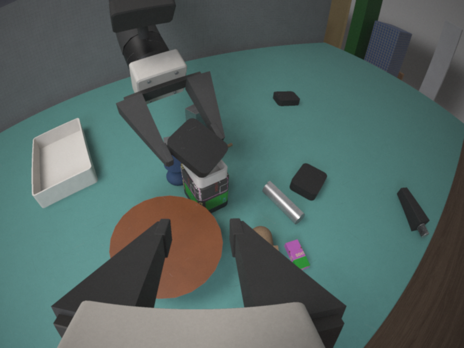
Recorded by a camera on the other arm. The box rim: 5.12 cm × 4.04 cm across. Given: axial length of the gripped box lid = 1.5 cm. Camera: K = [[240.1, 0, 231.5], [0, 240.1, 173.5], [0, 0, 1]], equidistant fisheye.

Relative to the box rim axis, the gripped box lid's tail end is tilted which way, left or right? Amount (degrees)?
Right, 10 deg
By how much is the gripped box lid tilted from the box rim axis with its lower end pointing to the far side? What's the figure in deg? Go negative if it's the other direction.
25
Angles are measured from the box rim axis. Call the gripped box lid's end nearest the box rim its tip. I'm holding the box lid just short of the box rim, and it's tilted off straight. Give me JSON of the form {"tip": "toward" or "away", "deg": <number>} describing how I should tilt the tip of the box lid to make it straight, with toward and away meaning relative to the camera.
{"tip": "toward", "deg": 25}
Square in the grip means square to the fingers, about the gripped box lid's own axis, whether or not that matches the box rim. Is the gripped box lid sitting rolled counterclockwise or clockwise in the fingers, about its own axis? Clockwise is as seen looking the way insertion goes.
Counterclockwise
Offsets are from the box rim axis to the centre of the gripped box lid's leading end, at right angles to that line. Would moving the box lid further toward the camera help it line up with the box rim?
No
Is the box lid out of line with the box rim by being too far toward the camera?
Yes
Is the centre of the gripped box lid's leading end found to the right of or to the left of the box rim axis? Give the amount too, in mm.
Left, 8.0 mm
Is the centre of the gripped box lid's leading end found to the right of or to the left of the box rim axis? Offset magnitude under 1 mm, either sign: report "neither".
Left
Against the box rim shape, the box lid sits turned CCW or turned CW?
CCW
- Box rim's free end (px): (203,161)
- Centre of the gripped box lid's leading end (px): (196,150)
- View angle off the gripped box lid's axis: 25 deg
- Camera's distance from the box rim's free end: 28.9 cm
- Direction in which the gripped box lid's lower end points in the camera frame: [-0.27, 0.31, 0.91]
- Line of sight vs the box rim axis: 46 deg
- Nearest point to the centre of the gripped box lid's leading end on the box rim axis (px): (203,144)
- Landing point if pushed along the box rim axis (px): (197,167)
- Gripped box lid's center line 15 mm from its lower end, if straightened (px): (195,139)
